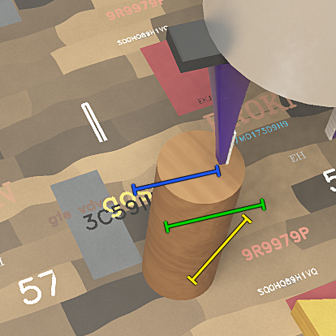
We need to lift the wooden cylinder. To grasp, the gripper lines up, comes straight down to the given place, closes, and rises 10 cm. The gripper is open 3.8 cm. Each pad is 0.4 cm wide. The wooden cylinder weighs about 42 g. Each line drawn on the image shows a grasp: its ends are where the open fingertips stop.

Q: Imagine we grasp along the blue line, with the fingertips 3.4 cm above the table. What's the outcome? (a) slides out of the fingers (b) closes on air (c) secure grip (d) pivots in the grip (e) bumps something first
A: b
